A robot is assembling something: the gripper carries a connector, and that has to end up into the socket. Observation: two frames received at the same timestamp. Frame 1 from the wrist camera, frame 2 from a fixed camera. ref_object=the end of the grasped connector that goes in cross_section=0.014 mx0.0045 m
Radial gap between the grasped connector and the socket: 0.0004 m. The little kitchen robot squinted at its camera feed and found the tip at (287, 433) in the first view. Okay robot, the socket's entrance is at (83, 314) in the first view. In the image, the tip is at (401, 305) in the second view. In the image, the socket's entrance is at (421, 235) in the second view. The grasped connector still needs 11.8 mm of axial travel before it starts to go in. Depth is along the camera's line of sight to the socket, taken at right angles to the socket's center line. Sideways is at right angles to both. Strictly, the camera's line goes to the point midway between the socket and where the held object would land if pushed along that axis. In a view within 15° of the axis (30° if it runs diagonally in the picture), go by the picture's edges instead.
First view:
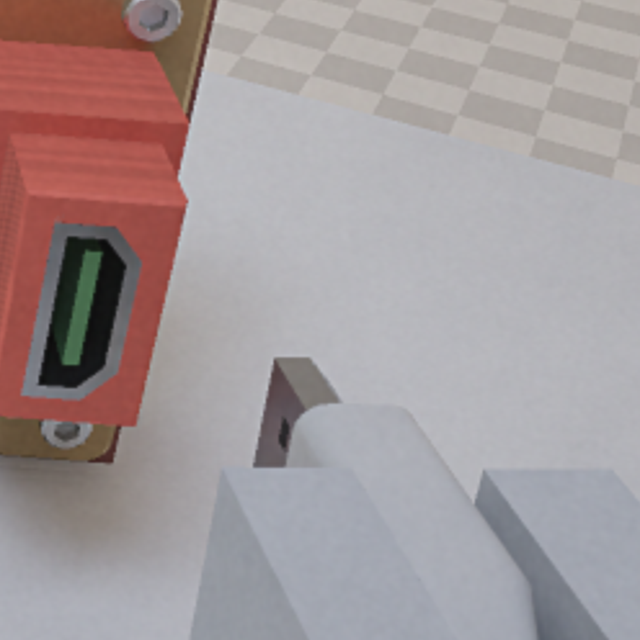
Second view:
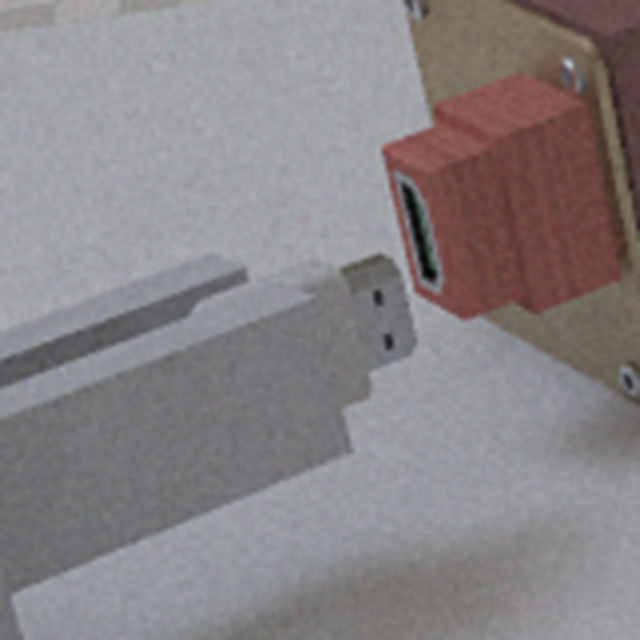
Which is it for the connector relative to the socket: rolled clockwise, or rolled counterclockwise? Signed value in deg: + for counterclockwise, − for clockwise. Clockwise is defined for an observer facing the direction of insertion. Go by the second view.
3
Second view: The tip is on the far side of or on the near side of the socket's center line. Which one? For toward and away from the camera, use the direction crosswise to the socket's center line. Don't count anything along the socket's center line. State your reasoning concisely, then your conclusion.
The second view: tip at (401, 305), socket at (421, 235)
The first view: tip at (287, 433), socket at (83, 314)
Let g be the gap along the axis, d the offset away from the second view's camera, and s the offset downward in the second view
s ≈ 7.5 mm
In the second view it looks 6.1 mm out along the axis: 0.92 g + 0.4 d = 6.1
In the first view it looks 11.8 mm across the axis (right is positive): -1.0 d + 0.05 s = 11.8
Solving: g = 11.6 mm, d = -11.4 mm
So: Near side
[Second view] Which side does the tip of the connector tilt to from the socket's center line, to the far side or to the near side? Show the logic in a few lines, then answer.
Tip at (401, 305)
10 mm back along its center line: (337, 330)
If it were straight, that would be at (335, 331)
The difference has a component of 1.9 px to the near side
At about 2.89 px/mm, that's 1.9 / 2.89 = 0.7 mm
Its back end leans asin(0.7 / 10) = 4° that way, so its tip points to the far side
So: Far side
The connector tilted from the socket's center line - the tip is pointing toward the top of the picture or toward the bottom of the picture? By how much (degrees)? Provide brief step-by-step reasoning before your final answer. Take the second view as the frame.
Tip at (401, 305)
10 mm back along its center line: (337, 330)
If it were straight, that would be at (335, 331)
The difference has a component of 0.6 px toward the top of the picture
At about 7.85 px/mm, that's 0.6 / 7.85 = 0.1 mm
Its back end leans asin(0.1 / 10) = 1° that way, so its tip points toward the bottom of the picture
So: Down, 1°
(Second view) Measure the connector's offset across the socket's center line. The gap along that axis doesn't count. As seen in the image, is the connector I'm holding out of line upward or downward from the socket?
downward
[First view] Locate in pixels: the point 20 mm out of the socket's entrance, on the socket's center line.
(133, 473)
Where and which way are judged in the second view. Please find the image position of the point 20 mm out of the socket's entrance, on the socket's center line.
(292, 285)
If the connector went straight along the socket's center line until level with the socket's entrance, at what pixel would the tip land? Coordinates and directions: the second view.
(476, 274)
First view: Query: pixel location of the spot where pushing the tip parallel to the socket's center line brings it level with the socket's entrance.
(246, 343)
